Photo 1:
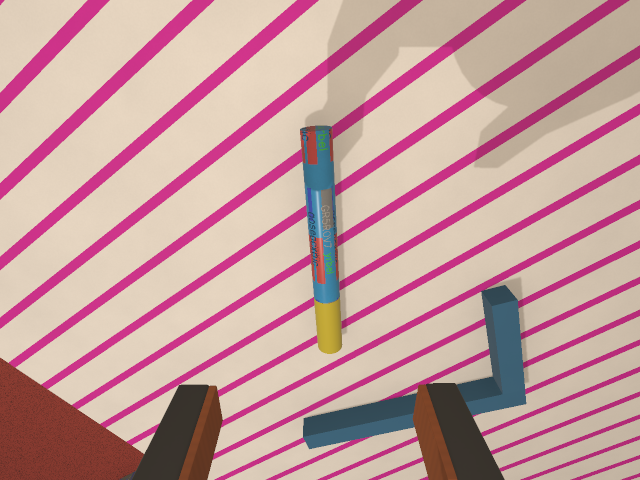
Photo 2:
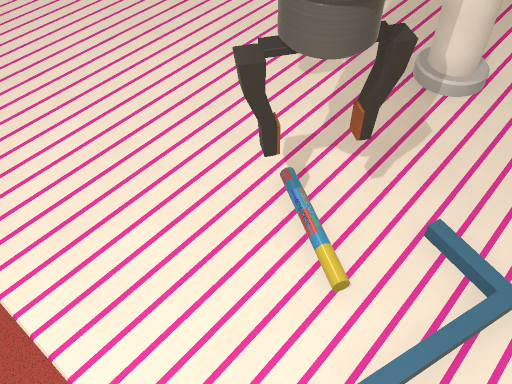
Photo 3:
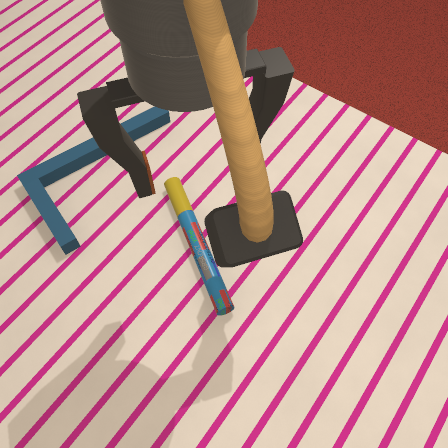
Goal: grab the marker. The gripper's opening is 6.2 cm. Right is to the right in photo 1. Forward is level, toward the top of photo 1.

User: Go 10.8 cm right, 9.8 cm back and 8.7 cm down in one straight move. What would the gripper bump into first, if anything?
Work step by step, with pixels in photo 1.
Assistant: Path of the gripper's tip: (317, 402) to (482, 391)
Height above the table: 11.2 cm to 2.5 cm
Nothing is in the way.
Answer: Nothing
